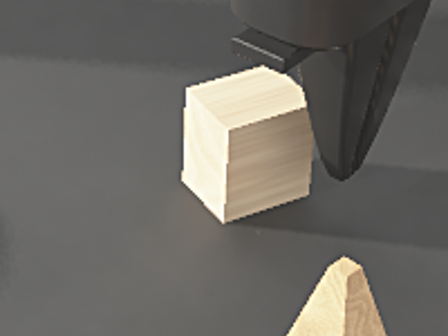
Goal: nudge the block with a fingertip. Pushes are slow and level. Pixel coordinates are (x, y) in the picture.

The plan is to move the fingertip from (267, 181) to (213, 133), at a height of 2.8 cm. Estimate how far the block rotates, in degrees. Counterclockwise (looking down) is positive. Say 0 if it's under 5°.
-37
